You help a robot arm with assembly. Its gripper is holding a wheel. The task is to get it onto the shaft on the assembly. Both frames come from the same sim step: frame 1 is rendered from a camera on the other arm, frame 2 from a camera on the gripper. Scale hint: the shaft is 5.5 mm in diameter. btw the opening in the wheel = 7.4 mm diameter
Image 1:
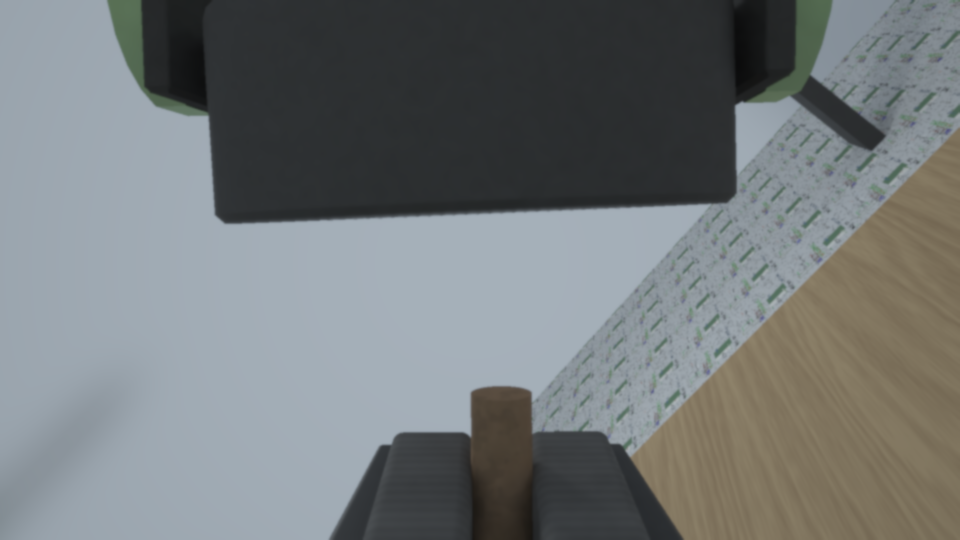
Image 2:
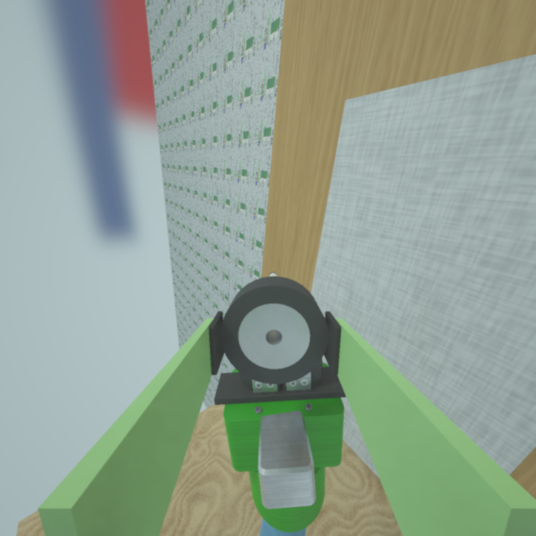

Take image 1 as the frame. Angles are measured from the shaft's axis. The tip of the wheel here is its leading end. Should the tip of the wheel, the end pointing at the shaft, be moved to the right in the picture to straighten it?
No
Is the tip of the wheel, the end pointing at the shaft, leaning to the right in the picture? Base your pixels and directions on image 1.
Yes
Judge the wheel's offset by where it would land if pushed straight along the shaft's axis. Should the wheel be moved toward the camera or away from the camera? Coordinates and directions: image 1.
toward the camera
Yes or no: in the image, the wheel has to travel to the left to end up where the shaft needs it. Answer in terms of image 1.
No
